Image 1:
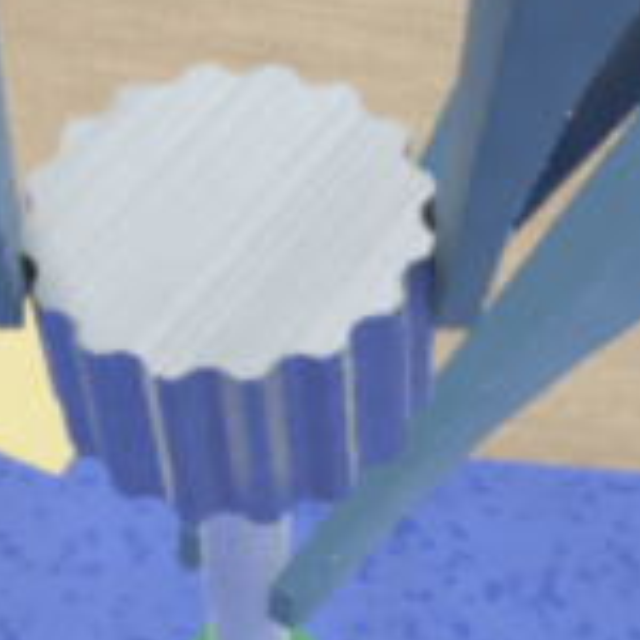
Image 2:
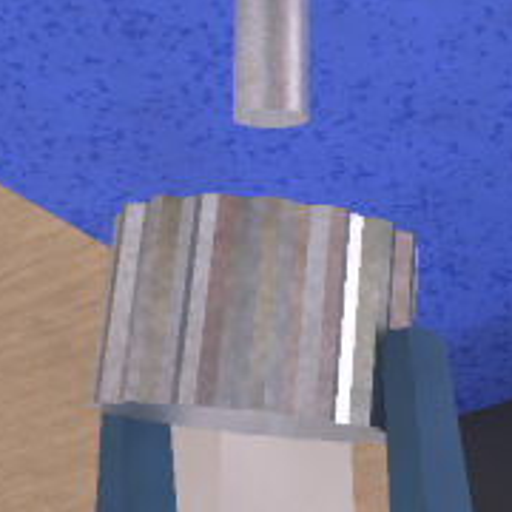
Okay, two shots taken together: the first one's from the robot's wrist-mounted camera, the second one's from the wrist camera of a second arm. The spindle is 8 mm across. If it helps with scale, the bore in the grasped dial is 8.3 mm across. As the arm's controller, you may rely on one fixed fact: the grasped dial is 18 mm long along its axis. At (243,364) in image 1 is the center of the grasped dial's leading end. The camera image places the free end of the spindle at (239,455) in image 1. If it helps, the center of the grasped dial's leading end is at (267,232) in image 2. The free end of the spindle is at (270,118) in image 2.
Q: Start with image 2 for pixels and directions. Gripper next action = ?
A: Swing the grasped dial's rear end 5° right and 3° to the far side, pivoting on its leading end. Shift the grasped dial 1.6 mm to the far side. Then guide it straight on.
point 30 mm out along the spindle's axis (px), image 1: (228,249)
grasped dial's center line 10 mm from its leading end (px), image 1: (233,284)
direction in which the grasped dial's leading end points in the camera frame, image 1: [0.06, 0.61, 0.79]
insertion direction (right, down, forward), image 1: [0.01, 0.54, 0.84]
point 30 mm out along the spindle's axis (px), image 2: (268,420)
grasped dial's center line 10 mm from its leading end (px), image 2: (256,334)
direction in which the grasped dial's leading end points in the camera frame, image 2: [0.10, -0.91, 0.40]
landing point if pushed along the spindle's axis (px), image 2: (267,115)
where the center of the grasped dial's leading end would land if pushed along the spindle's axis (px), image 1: (247,439)
